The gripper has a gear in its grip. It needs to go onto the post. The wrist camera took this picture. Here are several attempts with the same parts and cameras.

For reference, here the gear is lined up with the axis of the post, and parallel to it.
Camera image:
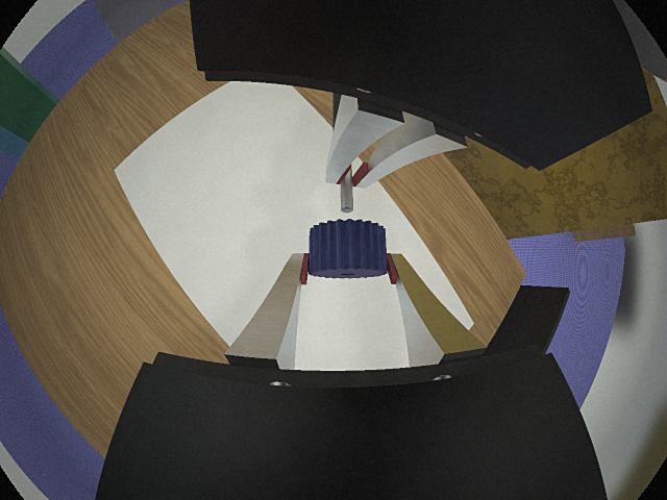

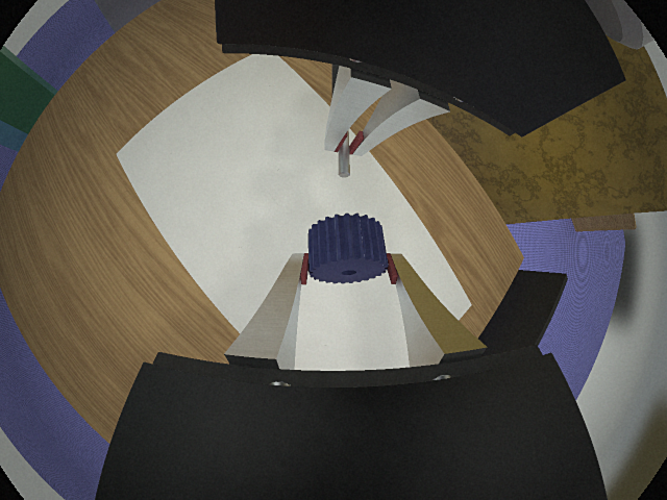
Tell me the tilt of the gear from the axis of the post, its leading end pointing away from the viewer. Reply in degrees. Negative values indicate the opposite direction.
14

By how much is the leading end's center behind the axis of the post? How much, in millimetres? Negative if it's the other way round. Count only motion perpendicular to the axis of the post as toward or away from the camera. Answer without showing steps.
-1.4

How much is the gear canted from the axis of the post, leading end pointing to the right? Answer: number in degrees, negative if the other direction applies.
-4

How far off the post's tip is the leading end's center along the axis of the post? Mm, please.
28.2 mm
